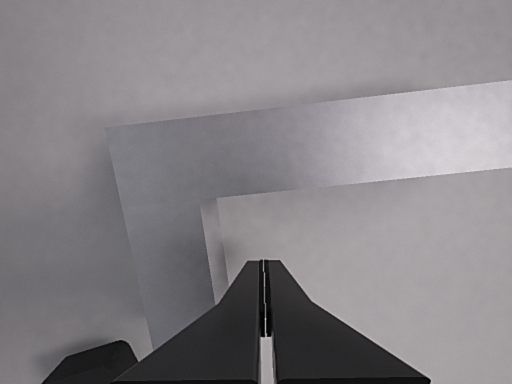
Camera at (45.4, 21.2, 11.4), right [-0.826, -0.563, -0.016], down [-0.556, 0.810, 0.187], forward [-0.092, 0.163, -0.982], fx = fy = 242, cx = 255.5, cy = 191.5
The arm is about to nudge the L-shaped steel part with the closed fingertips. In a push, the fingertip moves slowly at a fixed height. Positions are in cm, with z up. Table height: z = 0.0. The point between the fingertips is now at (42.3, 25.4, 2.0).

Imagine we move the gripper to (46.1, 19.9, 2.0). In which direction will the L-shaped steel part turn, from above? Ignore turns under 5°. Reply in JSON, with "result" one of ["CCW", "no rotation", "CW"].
{"result": "no rotation"}
